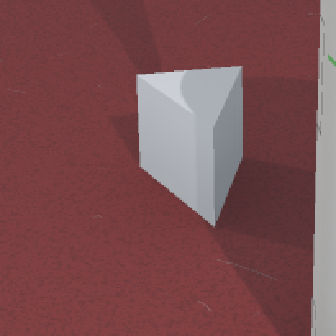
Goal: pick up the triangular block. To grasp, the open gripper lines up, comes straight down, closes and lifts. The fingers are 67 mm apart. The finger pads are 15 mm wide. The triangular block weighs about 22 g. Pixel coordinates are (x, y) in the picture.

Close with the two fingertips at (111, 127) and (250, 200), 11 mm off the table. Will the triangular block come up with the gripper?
Yes
